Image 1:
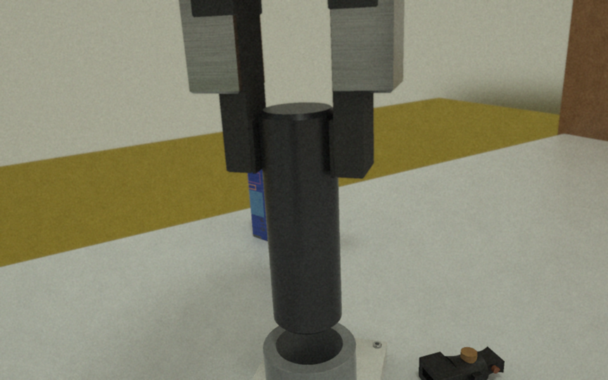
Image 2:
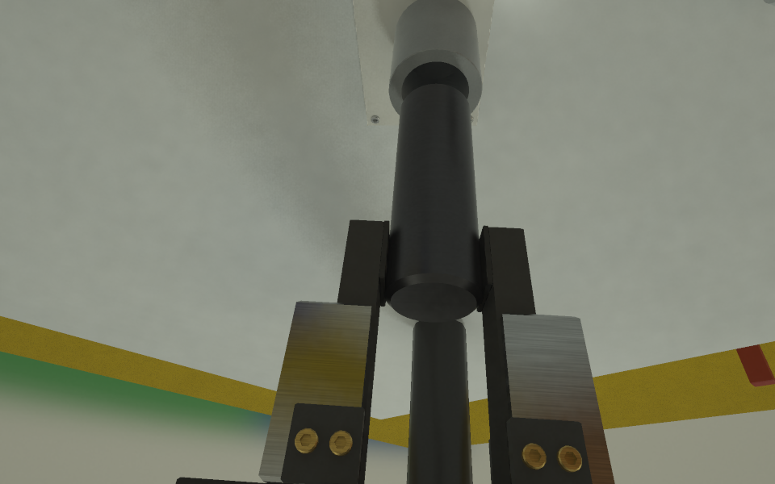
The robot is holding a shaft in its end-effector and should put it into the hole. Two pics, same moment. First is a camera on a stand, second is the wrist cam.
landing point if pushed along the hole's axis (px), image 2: (435, 92)
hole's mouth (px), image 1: (309, 343)
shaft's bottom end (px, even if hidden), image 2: (434, 111)
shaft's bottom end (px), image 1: (307, 317)
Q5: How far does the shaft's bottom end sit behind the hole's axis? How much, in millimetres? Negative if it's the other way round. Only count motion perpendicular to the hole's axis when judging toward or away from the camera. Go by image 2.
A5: 0.0
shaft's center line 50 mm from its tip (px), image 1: (302, 215)
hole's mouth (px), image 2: (435, 92)
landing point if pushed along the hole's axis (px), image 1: (309, 343)
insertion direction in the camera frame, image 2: [0.06, -0.81, 0.58]
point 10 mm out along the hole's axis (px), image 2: (434, 106)
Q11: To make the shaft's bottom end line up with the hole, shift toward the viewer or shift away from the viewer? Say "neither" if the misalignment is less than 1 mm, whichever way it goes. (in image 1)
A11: neither
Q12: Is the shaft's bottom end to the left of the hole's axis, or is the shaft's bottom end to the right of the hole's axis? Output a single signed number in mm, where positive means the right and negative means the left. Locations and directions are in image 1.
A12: 0.0
